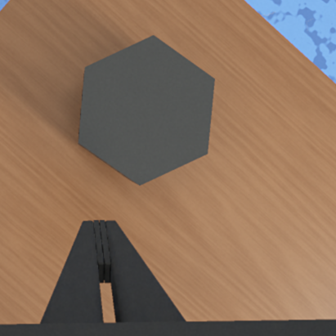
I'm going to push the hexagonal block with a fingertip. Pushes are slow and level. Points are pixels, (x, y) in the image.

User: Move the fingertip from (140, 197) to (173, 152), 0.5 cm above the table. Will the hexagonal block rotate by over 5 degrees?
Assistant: Yes
